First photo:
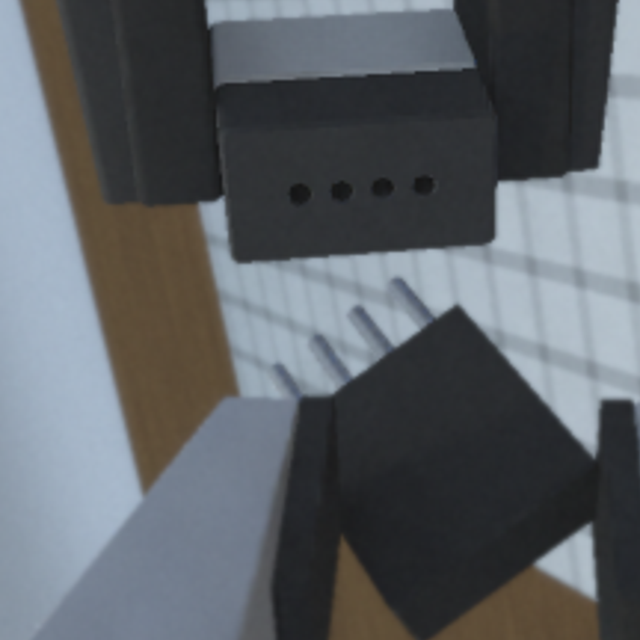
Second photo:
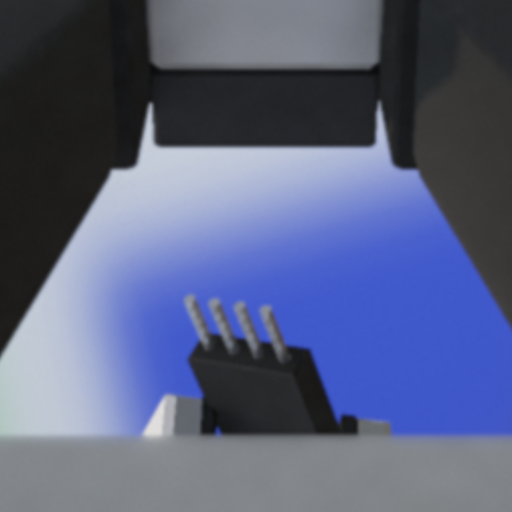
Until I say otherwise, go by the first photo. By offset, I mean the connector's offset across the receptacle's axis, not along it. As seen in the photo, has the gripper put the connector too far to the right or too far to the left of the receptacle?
It has put it too far to the left.
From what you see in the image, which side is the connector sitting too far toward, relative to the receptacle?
The left
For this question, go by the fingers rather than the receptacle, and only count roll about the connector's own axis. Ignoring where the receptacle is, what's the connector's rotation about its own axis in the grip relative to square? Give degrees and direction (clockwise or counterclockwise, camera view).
26° counterclockwise
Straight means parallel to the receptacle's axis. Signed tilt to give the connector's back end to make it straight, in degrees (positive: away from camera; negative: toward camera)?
-3°
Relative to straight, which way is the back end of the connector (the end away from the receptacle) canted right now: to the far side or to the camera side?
Far side
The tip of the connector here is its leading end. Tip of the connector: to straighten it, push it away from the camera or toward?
Away
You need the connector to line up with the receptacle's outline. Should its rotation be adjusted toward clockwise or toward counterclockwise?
It should be adjusted toward clockwise.
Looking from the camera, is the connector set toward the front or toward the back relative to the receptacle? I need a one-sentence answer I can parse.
It is set toward the front.
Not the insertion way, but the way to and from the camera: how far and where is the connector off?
3 mm too close to the camera
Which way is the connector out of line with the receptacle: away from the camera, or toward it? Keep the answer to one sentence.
It is out of line toward the camera.
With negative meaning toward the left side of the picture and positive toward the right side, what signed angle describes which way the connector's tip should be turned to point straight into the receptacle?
+16°
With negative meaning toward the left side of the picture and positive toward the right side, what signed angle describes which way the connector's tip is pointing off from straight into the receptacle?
-16°
